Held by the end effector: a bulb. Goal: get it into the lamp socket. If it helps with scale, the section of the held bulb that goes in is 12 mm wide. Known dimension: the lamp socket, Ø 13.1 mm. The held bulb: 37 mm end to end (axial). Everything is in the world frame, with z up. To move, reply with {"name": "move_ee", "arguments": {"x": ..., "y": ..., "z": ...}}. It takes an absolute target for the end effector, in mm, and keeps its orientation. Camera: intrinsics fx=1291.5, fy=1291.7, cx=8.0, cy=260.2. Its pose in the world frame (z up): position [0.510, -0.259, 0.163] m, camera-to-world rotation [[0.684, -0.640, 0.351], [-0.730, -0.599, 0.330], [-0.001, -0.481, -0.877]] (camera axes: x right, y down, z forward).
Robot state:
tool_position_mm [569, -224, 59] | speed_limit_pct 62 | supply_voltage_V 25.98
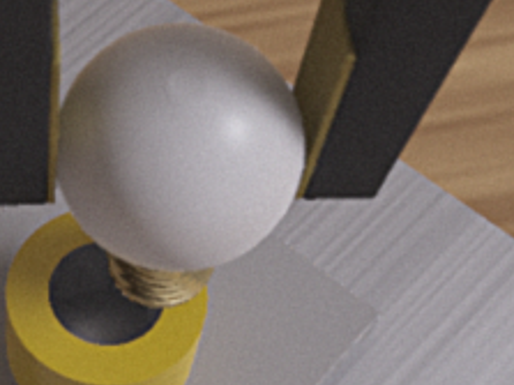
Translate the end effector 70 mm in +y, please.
{"name": "move_ee", "arguments": {"x": 569, "y": -154, "z": 59}}
